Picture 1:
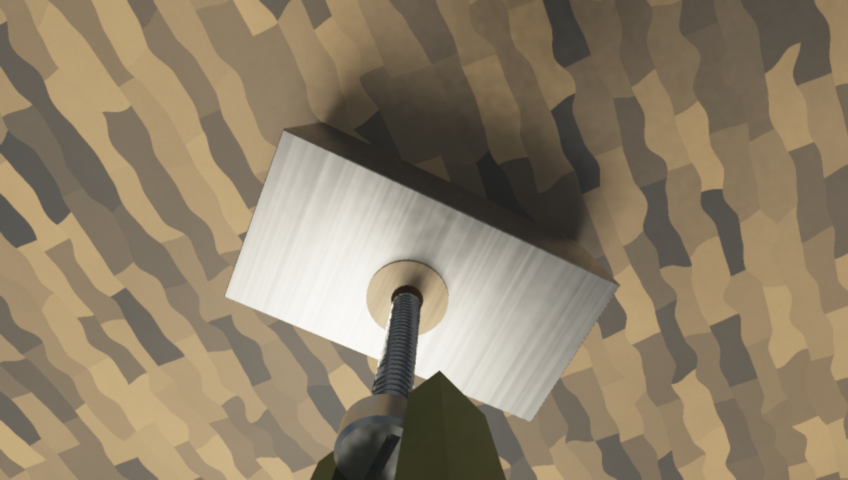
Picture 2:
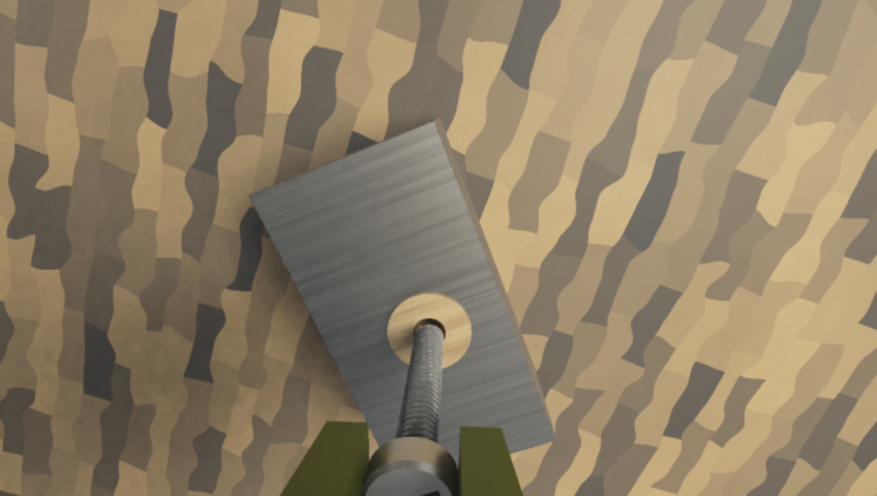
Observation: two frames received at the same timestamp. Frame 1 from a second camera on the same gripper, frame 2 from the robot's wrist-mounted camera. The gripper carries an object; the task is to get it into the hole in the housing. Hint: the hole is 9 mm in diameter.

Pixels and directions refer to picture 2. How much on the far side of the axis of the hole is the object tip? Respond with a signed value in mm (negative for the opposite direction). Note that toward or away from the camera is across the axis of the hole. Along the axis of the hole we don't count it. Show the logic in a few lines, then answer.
Picture 2: tip at x=429, y=337, hole at x=429, y=333
Picture 1: tip at x=406, y=305, hole at x=407, y=300
Let g be the gap along the axis, d the offset away from picture 2's camera, and s the offset to the right in picture 2
s ≈ 0.1 mm
In picture 2 it looks 1.1 mm out along the axis: 0.47 g + 0.88 d = 1.1
In picture 1 it looks 1.5 mm out along the axis: 0.43 g - 0.62 d + 0.65 s = 1.5
Solving: g = 2.9 mm, d = -0.3 mm
=> -0.3
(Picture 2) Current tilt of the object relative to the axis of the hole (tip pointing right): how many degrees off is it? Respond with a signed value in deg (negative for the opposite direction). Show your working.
Tip at x=429, y=337
50 mm back along its center line: x=411, y=486
If it were straight, that would be at x=410, y=486
The difference has a component of 0.3 px right
At about 6.24 px/mm, that's 0.3 / 6.24 = 0.0 mm
Its back end leans asin(0.0 / 50) = 0° that way
=> 0
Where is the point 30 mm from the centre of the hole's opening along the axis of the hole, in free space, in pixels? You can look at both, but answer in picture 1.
x=396, y=361
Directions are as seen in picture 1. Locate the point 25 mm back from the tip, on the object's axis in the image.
x=398, y=357
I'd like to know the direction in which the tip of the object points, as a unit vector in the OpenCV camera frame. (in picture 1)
[0.01, -0.30, 0.95]
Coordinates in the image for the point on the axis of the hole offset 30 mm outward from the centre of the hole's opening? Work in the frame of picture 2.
x=421, y=400
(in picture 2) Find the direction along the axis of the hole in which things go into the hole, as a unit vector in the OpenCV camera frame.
[0.02, -0.29, 0.96]
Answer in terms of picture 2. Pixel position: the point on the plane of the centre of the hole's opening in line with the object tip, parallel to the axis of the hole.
x=429, y=332
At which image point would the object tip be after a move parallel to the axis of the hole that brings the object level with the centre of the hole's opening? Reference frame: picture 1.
x=407, y=301
